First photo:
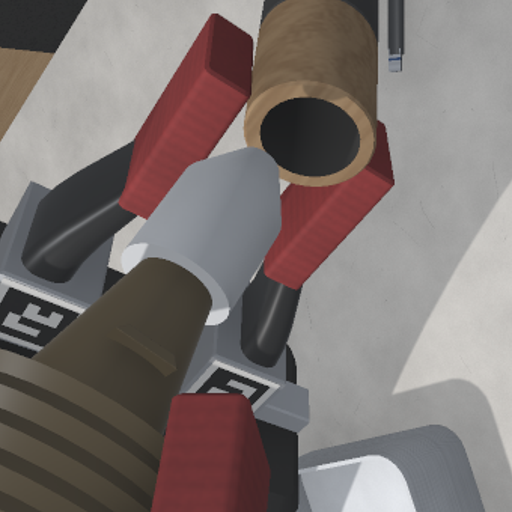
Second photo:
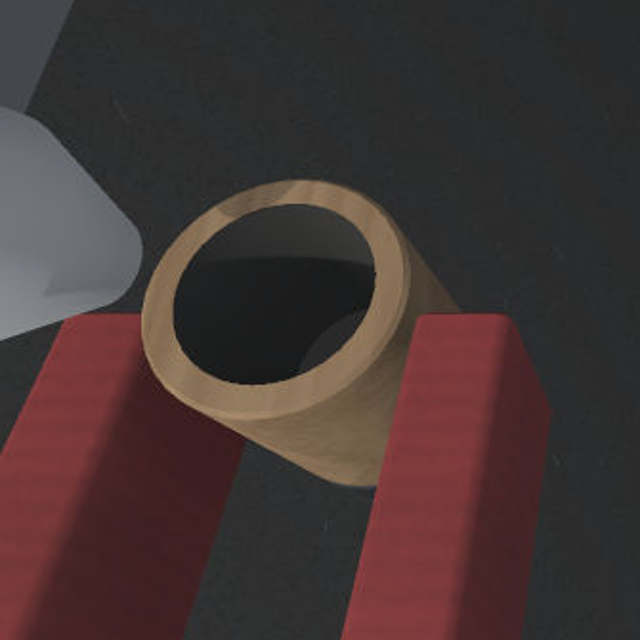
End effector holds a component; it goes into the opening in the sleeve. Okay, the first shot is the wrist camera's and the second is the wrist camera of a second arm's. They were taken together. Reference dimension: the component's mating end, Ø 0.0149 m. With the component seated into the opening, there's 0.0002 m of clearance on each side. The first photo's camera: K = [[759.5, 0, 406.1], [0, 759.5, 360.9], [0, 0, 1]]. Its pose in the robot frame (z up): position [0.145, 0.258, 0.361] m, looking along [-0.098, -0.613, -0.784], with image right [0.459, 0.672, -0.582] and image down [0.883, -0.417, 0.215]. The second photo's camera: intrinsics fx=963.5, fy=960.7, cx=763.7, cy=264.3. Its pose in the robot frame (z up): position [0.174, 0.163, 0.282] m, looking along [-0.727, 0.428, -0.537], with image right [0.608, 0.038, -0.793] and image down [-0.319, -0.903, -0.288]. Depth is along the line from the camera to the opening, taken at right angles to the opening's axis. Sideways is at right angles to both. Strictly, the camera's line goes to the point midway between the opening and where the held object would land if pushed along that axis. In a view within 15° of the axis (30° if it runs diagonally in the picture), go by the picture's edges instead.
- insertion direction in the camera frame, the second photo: [0.00, 0.43, 0.90]
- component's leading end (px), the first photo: (259, 164)
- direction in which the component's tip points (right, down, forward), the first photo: [0.33, -0.78, 0.54]

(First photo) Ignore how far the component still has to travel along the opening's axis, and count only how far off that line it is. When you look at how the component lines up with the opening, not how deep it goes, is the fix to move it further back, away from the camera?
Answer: Yes

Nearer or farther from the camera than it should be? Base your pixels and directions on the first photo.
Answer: nearer

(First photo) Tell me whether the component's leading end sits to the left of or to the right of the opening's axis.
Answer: left

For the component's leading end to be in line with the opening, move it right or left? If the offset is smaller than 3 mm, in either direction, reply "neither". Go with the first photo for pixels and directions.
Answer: right
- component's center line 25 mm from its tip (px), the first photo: (172, 291)
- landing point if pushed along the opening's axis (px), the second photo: (178, 312)
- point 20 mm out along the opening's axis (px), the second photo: (116, 151)
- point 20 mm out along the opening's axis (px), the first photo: (301, 235)
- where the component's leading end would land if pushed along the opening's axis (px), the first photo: (264, 123)
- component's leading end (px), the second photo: (105, 261)
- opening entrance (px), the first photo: (310, 139)
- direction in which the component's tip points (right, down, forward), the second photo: [0.27, 0.21, 0.94]
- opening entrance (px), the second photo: (275, 290)

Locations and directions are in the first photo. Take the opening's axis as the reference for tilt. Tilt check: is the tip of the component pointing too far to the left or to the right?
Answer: right

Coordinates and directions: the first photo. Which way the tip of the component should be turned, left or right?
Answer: It should be turned to the left.

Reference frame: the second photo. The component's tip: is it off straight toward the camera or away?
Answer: Toward, by 6°.

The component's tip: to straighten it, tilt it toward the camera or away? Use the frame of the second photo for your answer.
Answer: Away, by 6°.

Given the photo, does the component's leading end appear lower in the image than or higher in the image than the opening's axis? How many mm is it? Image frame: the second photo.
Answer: 5.5 mm lower

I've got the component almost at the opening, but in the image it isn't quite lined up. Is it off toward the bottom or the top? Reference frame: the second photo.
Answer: bottom
